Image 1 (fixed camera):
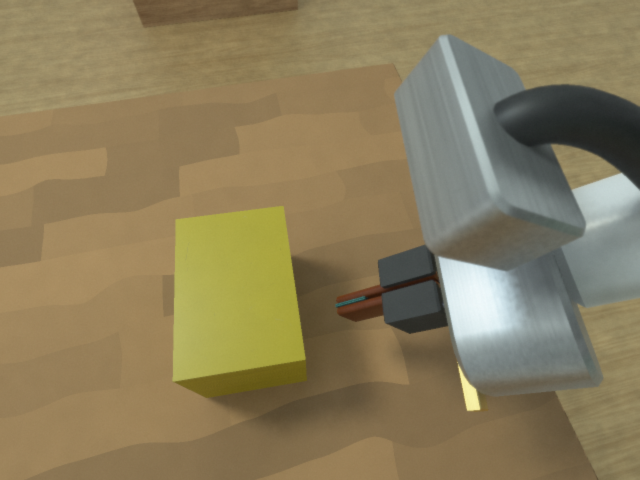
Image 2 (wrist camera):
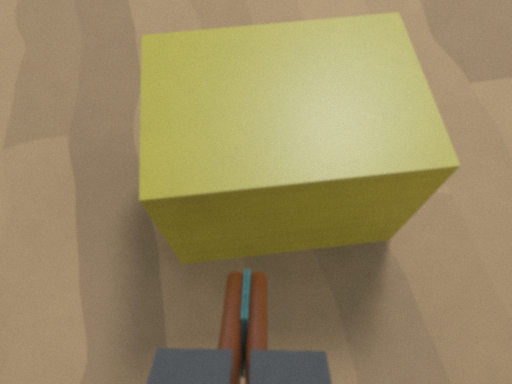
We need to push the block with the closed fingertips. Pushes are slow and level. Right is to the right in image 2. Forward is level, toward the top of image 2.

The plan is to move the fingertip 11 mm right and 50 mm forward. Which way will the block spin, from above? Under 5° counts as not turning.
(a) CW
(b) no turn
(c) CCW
b

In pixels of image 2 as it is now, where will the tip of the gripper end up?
(281, 145)

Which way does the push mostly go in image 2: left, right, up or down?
up
